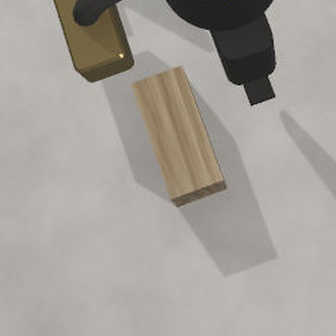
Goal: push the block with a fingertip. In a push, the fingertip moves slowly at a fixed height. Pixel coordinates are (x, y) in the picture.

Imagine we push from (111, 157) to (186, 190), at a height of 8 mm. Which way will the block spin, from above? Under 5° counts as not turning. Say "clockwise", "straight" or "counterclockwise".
counterclockwise
